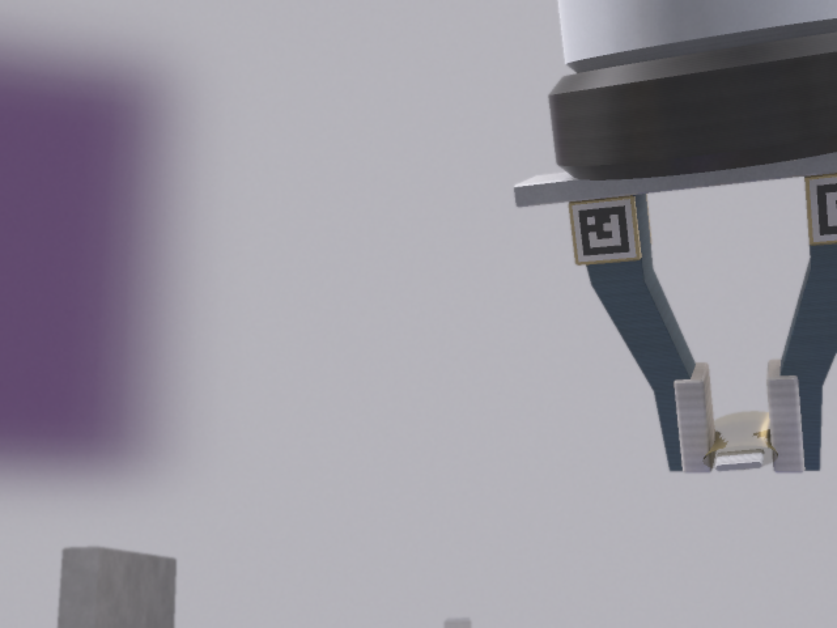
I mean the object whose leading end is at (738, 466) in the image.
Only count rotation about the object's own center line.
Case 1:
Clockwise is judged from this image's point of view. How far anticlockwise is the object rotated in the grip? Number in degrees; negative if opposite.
+5
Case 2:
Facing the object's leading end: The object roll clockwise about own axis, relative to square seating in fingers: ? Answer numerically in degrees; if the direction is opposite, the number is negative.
-5
